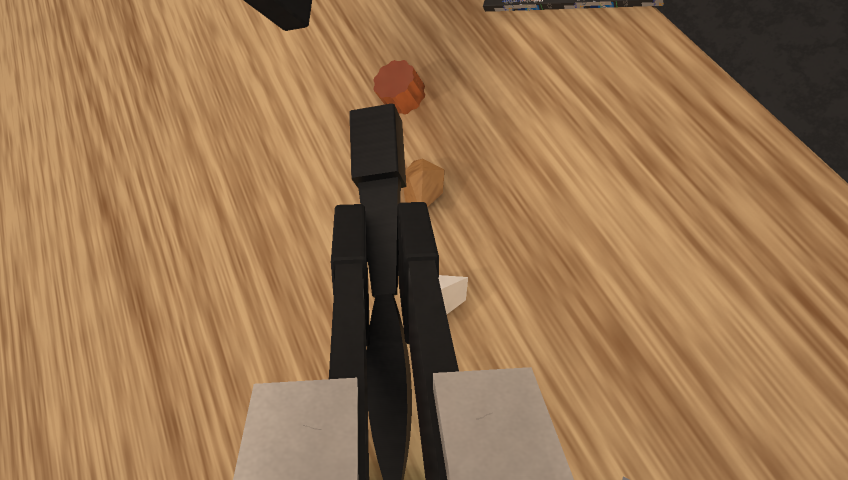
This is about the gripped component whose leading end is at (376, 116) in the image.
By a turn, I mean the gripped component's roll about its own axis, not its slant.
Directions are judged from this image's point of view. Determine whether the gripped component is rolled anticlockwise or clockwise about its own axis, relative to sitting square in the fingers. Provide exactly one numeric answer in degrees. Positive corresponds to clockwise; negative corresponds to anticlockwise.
-15

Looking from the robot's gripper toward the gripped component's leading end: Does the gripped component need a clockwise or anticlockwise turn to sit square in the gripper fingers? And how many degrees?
15° clockwise

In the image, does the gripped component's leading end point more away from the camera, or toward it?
away
